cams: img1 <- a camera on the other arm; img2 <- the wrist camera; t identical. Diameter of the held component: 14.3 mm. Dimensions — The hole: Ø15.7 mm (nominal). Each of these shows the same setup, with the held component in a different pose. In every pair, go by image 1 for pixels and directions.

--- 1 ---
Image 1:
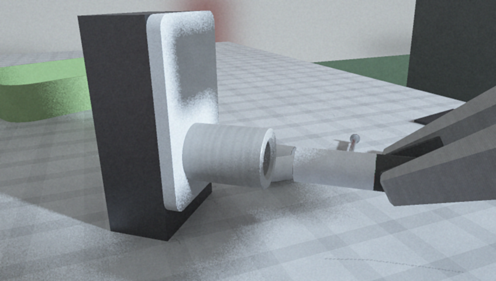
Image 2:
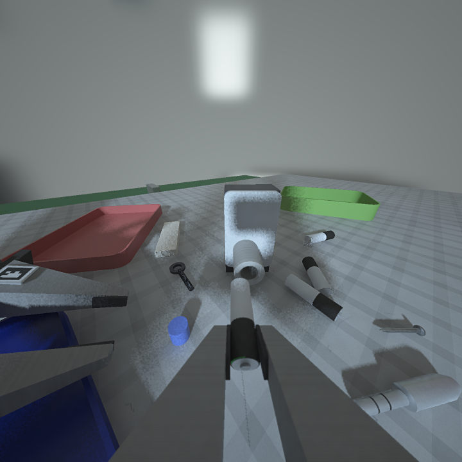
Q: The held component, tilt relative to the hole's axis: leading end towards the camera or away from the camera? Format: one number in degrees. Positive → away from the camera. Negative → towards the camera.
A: +1
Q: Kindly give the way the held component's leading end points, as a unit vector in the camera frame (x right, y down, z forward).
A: [-0.95, -0.09, 0.32]

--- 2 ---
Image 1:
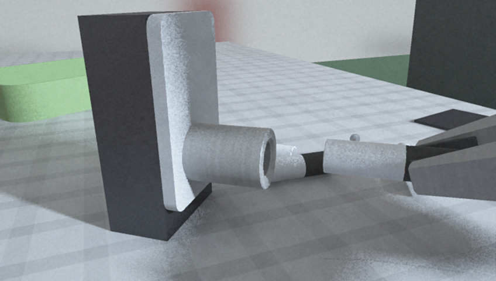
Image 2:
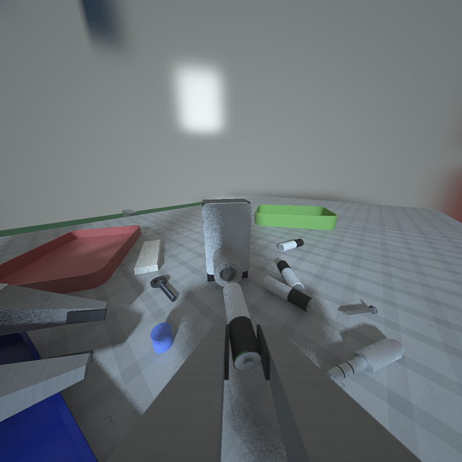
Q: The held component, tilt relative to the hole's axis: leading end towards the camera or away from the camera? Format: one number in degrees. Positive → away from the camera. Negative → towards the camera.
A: 0
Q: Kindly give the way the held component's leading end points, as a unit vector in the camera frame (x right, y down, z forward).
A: [-0.95, -0.08, 0.30]
